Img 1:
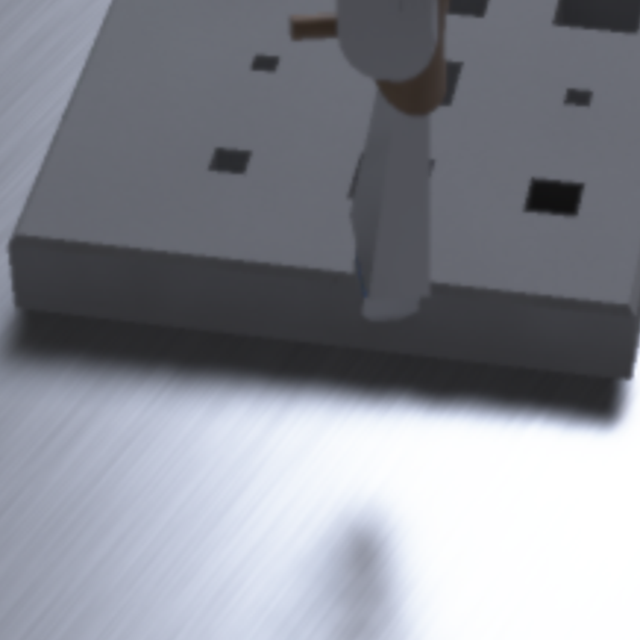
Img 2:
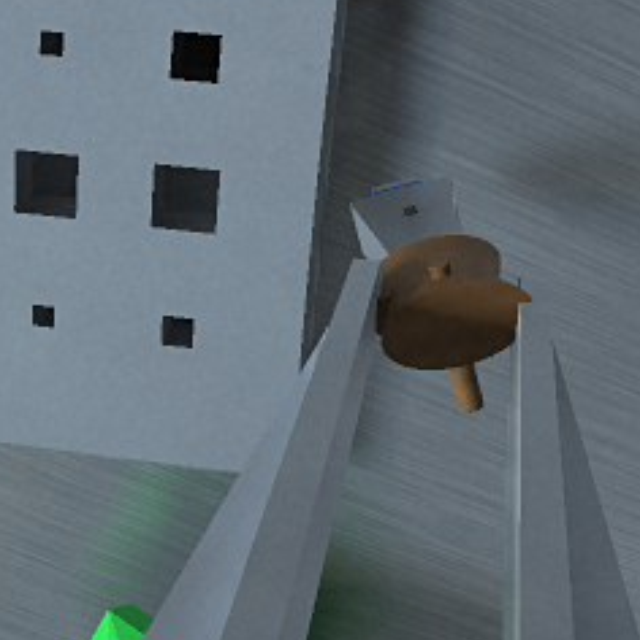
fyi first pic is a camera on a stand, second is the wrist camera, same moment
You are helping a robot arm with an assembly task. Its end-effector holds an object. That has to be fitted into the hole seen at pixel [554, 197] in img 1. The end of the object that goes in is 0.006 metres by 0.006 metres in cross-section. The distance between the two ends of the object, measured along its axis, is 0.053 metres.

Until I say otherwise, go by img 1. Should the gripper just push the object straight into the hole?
Not yet. Tilt the object's back end 4.9° left and 6.9° away from the camera, pivoting on its tip. Roll it 20.6° clockwise, as seen from its back end. Move the object 18.9 mm right and 24.8 mm away from the camera. Then slide it straight in.
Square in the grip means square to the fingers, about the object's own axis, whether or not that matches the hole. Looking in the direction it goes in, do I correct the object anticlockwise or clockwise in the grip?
clockwise
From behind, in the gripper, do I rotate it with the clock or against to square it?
with
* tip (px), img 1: [383, 310]
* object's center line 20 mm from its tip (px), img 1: [396, 180]
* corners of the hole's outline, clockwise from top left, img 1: [531, 177], [585, 183], [577, 217], [522, 211]
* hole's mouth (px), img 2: [195, 57]
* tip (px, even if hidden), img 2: [399, 200]
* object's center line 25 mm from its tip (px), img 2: [421, 247]
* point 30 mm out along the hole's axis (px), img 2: [146, 111]
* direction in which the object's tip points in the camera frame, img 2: [-0.16, -0.28, 0.95]
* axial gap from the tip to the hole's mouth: 4.5 mm
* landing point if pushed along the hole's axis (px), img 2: [399, 189]
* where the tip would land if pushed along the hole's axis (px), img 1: [384, 341]
